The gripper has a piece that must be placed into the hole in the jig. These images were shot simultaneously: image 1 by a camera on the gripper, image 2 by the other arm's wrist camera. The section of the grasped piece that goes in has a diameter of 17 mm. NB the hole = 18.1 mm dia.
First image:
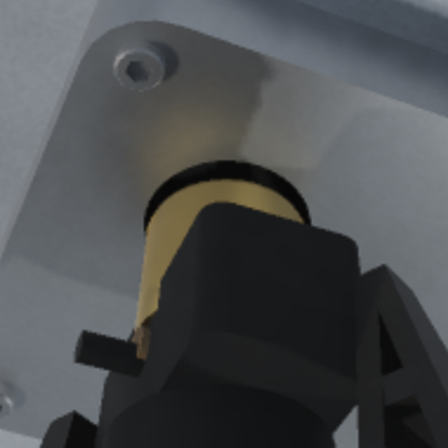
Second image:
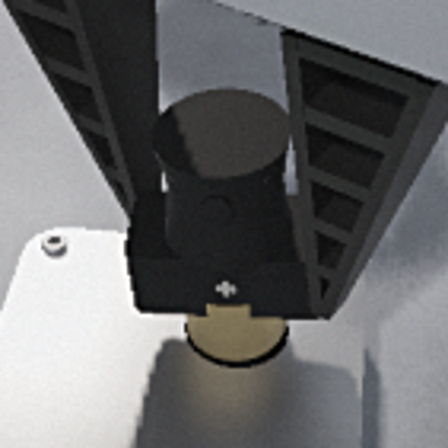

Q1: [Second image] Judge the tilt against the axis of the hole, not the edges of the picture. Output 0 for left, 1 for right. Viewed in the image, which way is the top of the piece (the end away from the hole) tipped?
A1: 0
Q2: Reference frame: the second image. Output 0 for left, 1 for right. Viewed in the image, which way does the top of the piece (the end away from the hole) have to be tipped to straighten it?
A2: 1
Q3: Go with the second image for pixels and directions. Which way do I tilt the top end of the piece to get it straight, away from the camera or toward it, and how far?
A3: Away from the camera, 2 degrees
